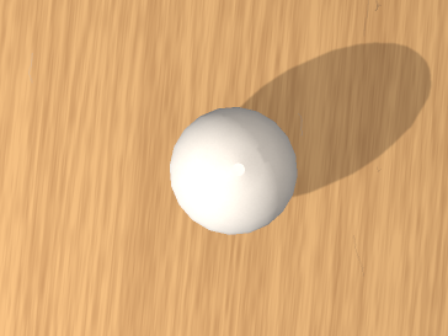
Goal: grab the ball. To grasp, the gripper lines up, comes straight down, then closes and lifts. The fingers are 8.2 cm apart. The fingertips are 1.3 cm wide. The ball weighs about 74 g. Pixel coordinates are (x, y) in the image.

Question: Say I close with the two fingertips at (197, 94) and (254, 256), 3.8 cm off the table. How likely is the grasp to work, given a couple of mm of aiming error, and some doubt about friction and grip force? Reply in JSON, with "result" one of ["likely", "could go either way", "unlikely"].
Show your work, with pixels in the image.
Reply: Way in: clear.
The fingers overlap it by 2.4 cm from their tips.
Width at the pads: 5.8 cm
Once gripped, the pads press on it about 10° from head-on.
Weight: about 74 g
Center of mass: (233, 170), 0.5 cm horizontally from the middle of where it's gripped
The pads can hold that.
Answer: {"result": "likely"}
